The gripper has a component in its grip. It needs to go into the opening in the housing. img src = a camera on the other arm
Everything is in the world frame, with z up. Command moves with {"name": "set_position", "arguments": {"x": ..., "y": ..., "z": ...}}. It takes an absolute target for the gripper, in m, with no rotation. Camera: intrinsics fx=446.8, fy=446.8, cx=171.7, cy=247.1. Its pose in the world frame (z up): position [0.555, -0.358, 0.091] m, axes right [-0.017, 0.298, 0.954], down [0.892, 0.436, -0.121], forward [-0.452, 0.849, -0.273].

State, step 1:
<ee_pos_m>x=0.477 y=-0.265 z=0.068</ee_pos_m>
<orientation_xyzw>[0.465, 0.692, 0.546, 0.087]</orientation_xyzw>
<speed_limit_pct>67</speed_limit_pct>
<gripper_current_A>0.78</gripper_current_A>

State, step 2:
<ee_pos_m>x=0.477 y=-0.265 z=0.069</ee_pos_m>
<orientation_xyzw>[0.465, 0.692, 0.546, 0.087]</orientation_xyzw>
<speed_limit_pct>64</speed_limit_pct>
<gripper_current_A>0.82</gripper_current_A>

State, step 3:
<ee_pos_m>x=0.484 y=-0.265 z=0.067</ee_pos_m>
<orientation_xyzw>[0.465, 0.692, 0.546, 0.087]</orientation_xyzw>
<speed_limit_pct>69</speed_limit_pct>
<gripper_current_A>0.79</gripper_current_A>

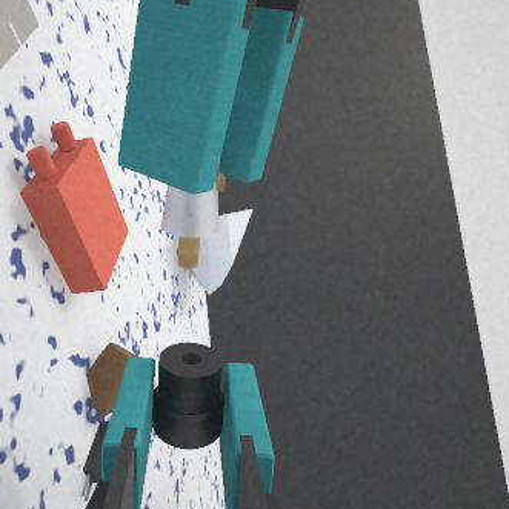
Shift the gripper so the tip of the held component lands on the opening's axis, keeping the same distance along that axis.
{"name": "set_position", "arguments": {"x": 0.486, "y": -0.266, "z": 0.070}}

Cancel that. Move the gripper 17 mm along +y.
{"name": "set_position", "arguments": {"x": 0.484, "y": -0.248, "z": 0.067}}
